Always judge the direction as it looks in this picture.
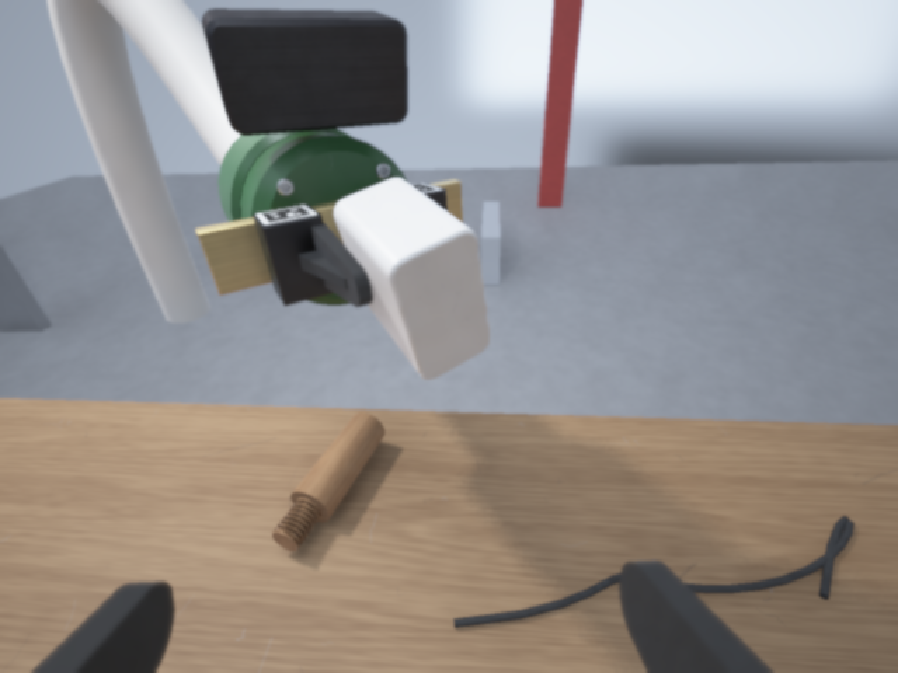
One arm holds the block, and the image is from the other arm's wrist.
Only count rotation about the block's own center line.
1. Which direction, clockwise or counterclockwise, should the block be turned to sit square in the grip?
Clockwise
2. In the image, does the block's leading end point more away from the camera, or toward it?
Toward
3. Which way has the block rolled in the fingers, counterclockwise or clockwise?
Counterclockwise
